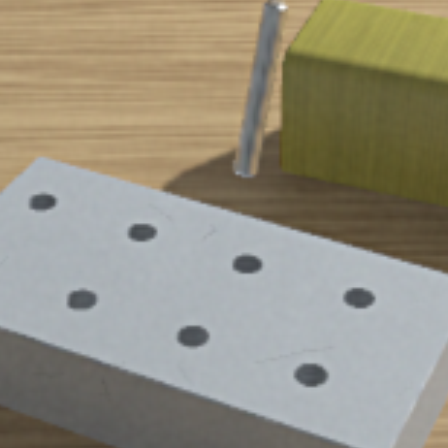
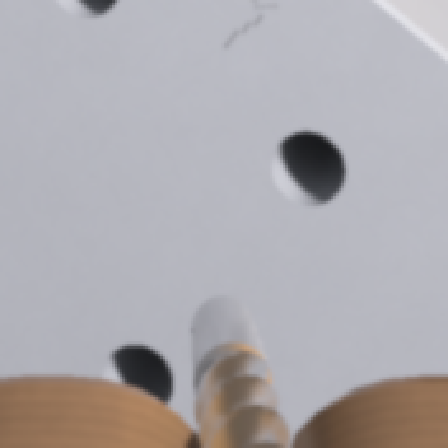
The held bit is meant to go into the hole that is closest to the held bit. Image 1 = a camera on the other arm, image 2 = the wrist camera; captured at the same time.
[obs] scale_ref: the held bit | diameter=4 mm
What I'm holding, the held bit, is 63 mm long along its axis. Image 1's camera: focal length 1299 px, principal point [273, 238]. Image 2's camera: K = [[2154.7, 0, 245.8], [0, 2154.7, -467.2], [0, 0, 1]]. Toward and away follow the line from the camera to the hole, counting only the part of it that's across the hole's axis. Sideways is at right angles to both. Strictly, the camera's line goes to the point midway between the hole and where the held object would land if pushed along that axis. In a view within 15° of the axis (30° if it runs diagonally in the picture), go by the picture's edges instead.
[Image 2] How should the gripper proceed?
Swing the held bit's rear end 4° left and 21° away from the camera, pivoting on its leading end. Move the held bit 4 mm toward the camera. Then slide it straight in.
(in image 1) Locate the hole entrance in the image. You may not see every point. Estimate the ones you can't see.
[247, 264]
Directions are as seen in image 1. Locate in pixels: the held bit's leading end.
[244, 173]
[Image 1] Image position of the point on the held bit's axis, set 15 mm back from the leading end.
[260, 85]
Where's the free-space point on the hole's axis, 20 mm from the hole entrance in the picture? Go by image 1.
[248, 171]
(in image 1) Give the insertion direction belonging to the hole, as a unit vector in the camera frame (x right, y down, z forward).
[-0.02, 0.79, 0.61]
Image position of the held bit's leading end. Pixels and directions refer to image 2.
[222, 328]
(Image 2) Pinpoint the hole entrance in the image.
[308, 168]
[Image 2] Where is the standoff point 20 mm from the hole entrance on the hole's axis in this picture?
[251, 268]
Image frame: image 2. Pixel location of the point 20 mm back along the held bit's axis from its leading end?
[229, 365]
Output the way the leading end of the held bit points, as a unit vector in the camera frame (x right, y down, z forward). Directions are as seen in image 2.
[-0.03, 0.26, 0.97]
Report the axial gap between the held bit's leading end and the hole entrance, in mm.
22
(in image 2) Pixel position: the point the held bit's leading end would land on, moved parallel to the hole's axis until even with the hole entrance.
[289, 210]
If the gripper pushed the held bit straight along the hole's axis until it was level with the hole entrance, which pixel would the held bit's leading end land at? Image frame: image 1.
[243, 276]
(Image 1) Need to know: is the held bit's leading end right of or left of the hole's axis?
left
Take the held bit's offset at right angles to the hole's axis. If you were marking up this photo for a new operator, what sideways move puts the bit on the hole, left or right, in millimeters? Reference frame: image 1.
Right, 1 mm
